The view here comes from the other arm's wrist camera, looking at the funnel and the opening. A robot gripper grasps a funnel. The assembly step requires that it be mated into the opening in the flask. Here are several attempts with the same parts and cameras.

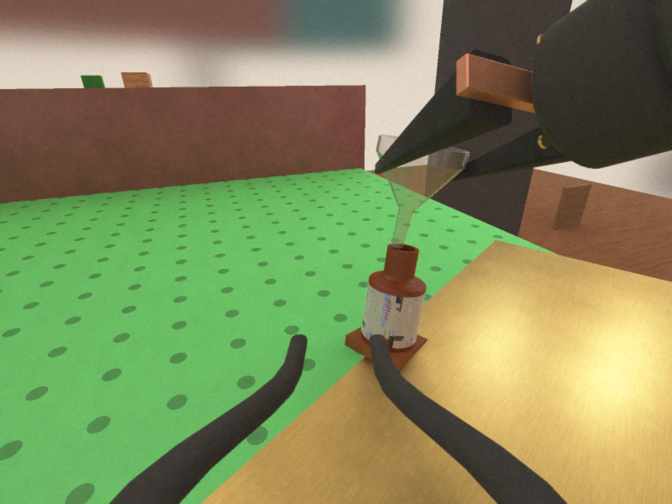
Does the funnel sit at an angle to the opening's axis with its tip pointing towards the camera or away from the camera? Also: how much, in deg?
away, 5.3 degrees

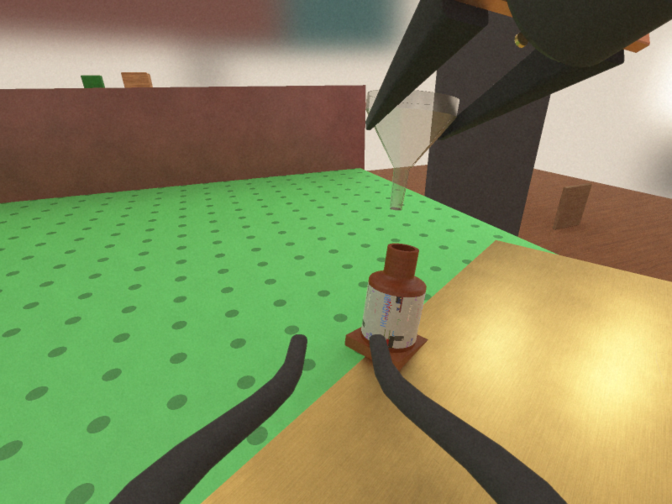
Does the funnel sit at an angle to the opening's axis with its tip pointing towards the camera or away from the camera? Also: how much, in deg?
away, 0.6 degrees

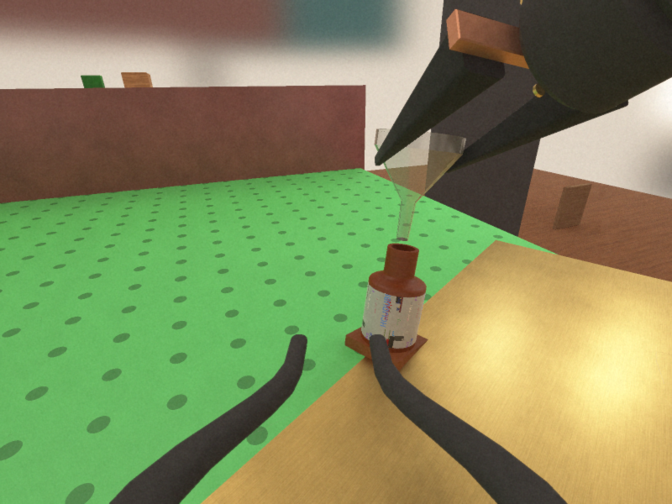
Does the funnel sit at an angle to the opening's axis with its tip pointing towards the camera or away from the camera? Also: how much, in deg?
away, 0.1 degrees

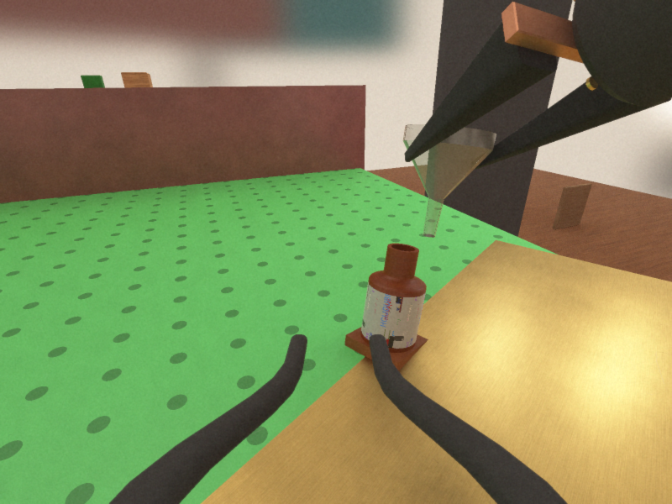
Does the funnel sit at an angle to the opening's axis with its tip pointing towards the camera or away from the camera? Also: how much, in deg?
towards, 0.6 degrees

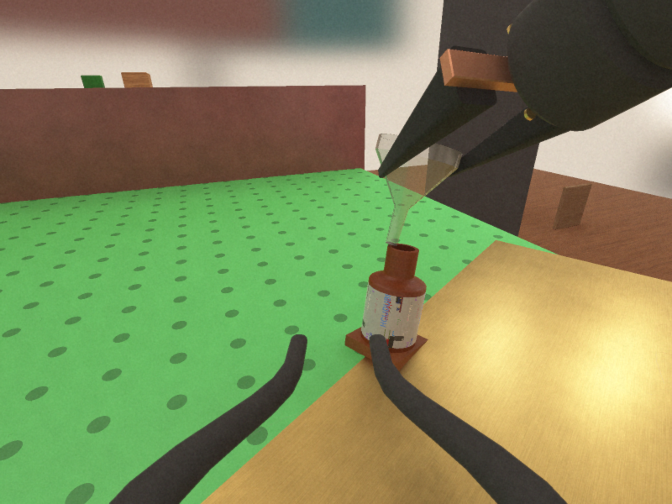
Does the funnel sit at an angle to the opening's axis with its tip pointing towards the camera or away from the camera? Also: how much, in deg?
towards, 4.0 degrees

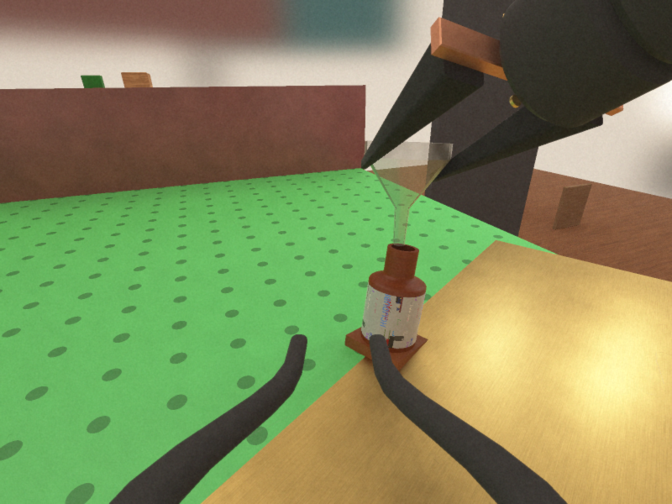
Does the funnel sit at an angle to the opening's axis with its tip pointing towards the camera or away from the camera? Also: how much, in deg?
away, 2.7 degrees

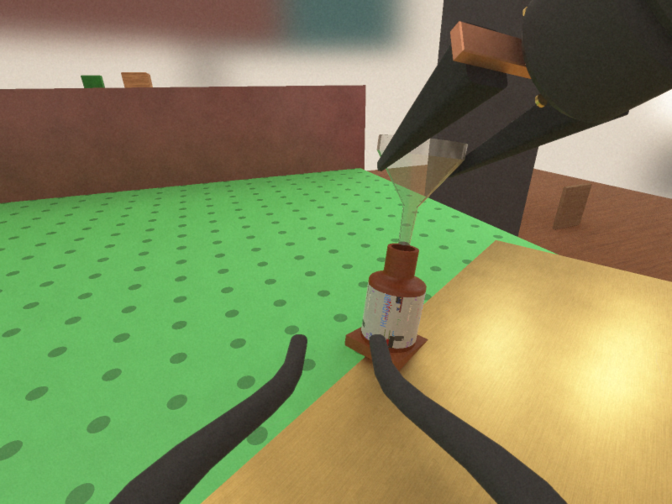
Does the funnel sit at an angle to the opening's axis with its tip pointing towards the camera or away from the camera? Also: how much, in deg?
0.0 degrees

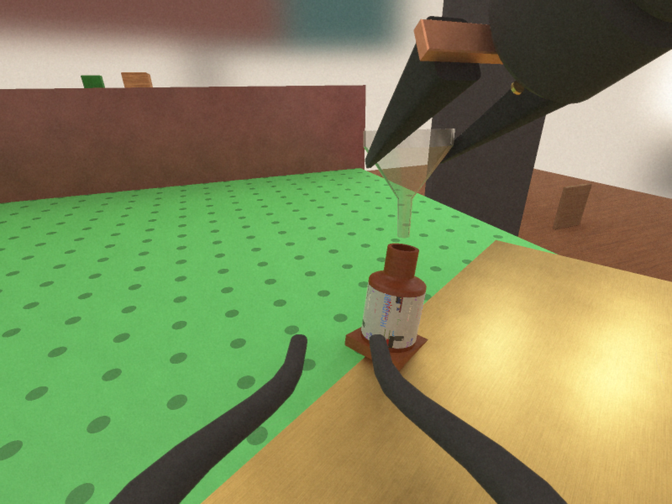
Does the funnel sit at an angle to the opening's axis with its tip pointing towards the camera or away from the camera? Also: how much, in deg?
away, 4.3 degrees
